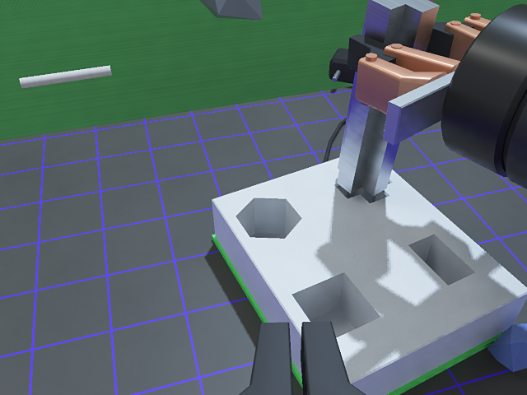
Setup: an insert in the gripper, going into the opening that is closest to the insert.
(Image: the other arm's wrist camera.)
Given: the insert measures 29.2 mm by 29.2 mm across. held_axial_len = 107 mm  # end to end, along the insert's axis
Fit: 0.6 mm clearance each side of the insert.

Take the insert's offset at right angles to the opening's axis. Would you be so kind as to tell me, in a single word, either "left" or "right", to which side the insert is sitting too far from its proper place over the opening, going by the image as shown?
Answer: left
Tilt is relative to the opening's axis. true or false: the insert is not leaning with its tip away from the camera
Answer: false
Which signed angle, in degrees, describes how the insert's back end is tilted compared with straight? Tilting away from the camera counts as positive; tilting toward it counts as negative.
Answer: -3°
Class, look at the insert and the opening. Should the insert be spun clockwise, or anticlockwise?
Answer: clockwise
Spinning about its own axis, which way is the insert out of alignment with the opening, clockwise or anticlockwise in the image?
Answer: It's out anticlockwise.
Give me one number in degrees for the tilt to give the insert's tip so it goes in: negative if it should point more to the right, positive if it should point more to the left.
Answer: -3°
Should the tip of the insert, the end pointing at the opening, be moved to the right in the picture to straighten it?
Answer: Yes
